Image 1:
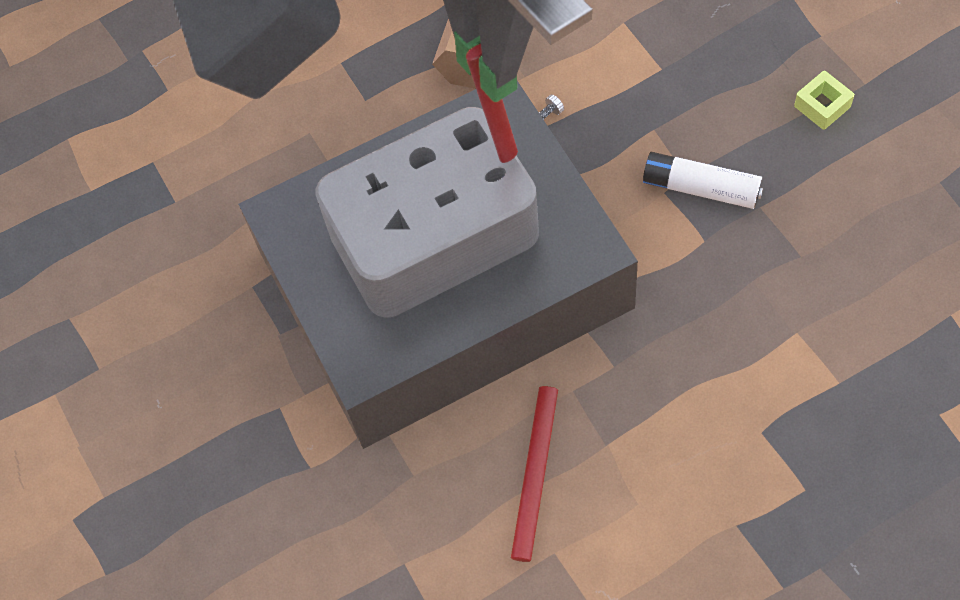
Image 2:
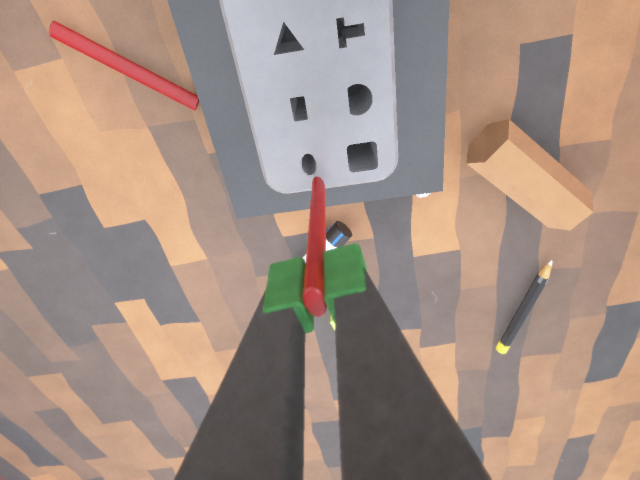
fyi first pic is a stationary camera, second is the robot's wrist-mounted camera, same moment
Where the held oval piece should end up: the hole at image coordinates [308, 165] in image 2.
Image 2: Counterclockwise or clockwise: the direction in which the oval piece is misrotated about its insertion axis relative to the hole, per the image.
counterclockwise

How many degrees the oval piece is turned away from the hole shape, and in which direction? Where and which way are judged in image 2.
8° counterclockwise

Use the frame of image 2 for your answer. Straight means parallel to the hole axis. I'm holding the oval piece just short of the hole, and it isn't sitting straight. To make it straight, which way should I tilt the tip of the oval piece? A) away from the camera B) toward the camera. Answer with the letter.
B

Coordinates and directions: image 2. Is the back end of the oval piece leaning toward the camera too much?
Yes

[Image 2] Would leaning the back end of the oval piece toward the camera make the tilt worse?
Yes

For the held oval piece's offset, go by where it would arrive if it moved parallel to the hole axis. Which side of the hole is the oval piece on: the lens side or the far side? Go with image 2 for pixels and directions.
the far side

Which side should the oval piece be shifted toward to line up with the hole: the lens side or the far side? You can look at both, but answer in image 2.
the lens side

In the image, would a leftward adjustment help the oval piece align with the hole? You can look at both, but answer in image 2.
Yes

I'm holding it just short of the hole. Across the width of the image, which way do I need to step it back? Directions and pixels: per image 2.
To the left.
